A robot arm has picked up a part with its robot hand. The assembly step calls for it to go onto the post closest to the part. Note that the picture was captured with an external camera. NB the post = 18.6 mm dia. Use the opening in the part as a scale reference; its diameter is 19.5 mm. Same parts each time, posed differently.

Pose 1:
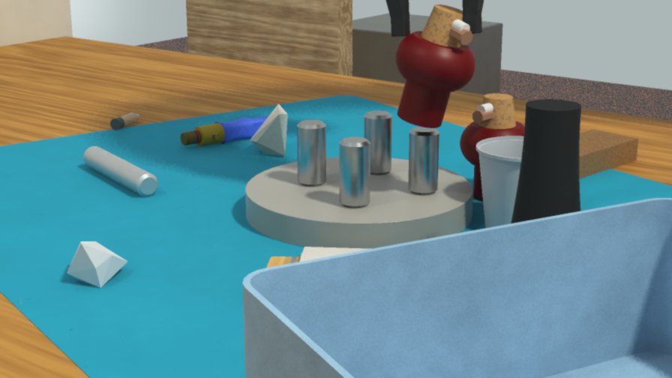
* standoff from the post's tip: 9 mm

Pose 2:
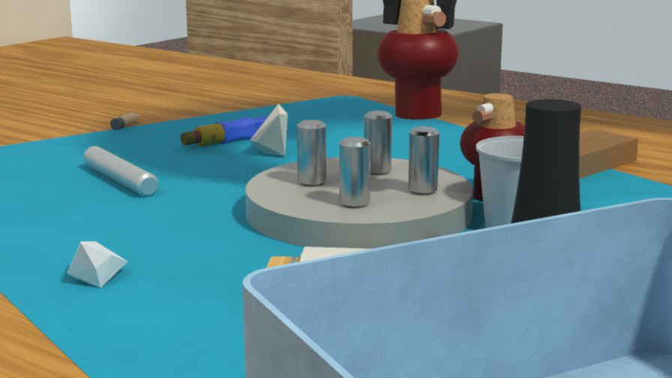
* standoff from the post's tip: 12 mm

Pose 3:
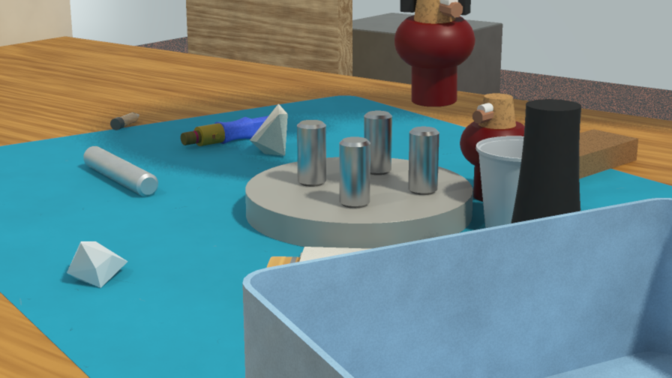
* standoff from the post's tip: 19 mm

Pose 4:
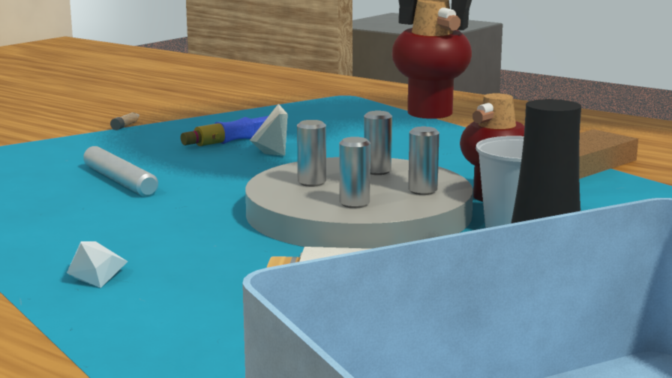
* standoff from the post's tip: 10 mm

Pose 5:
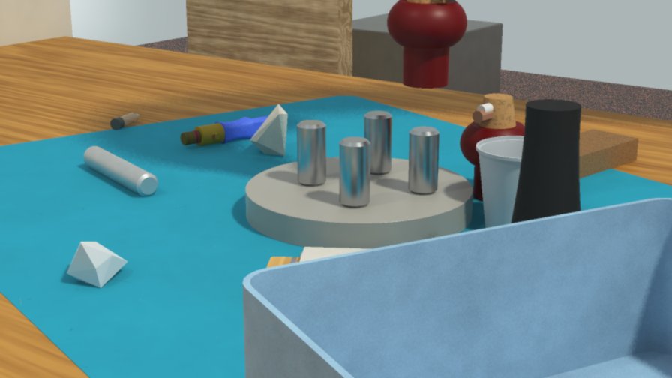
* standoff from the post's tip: 29 mm

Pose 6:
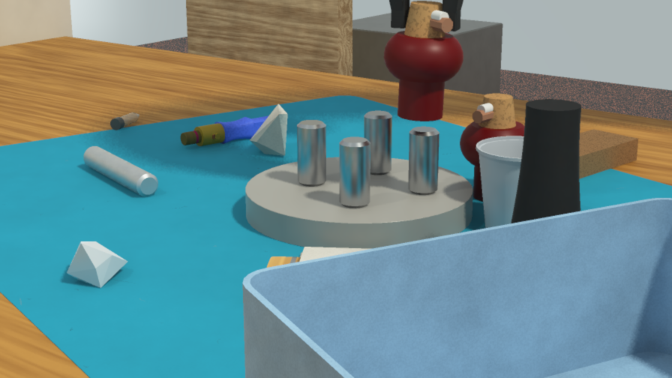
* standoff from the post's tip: 8 mm

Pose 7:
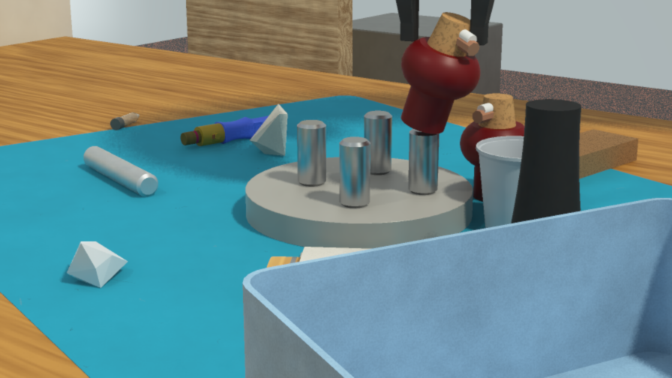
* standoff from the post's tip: 4 mm

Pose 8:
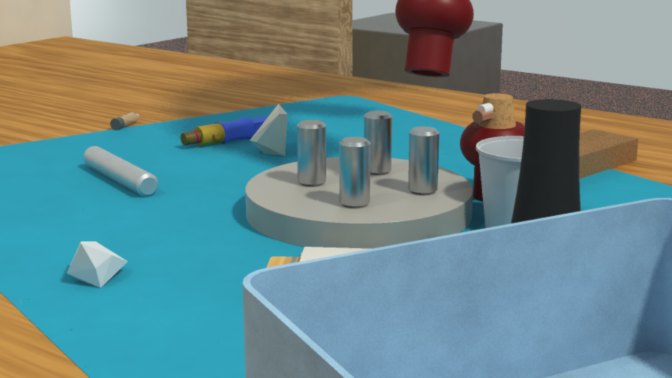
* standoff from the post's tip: 35 mm
